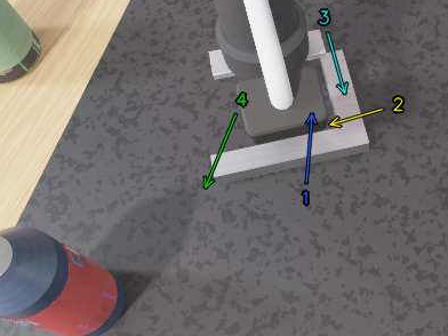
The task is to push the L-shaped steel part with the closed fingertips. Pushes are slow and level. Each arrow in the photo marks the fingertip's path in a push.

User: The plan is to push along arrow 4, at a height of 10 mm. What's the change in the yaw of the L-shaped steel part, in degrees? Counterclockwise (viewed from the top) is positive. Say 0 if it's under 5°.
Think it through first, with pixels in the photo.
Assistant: The push goes from [235, 114] to [205, 187].
In the photo, it goes mostly down.
The center of mass is at [310, 129].
The push's line passes left of the center of mass.
Pushing down, left of the center of mass, turns it counterclockwise.
Answer: 8
